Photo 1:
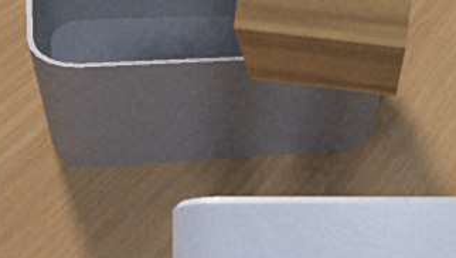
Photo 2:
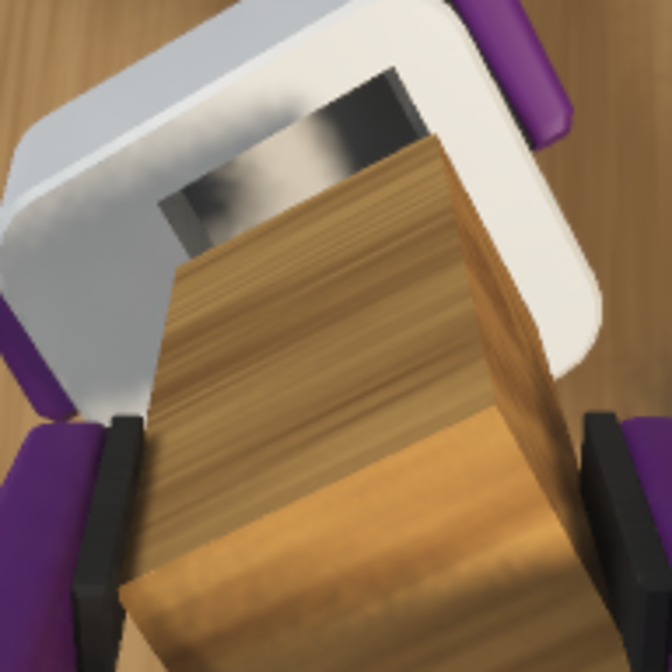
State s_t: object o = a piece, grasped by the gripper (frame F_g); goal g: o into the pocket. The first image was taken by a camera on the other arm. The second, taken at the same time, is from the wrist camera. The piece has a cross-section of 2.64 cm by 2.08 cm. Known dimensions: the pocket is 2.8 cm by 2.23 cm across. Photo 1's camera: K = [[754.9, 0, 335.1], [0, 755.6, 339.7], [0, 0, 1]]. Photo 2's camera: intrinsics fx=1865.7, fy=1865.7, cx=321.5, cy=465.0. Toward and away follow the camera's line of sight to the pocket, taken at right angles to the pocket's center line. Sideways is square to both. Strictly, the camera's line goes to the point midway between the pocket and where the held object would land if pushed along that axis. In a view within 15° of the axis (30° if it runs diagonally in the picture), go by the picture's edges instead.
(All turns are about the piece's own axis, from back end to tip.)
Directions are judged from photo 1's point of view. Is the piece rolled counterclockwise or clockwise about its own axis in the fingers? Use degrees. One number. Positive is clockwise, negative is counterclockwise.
28
